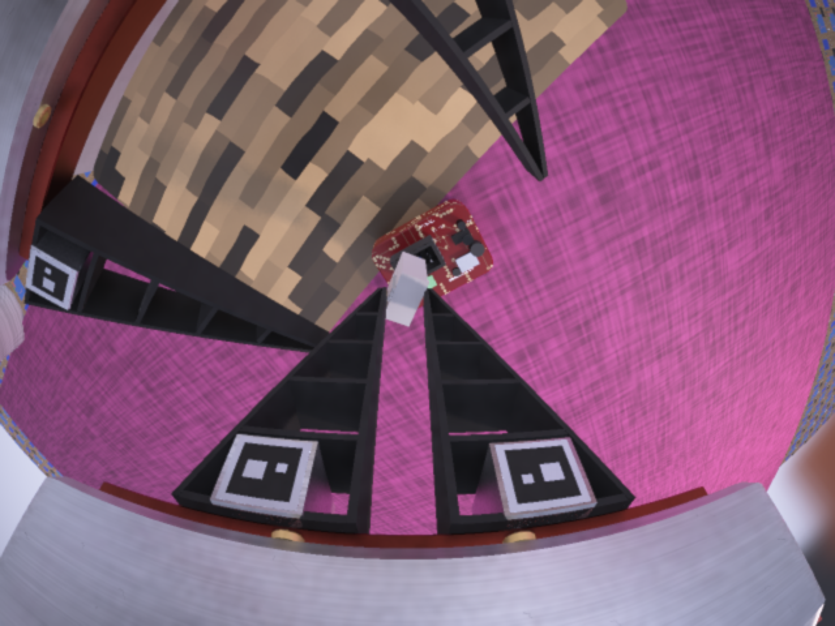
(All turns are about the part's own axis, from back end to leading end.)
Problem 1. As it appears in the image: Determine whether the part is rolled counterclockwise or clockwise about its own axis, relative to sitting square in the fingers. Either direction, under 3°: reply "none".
Clockwise
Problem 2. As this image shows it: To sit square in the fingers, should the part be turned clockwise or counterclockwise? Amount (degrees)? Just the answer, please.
Counterclockwise, 21°
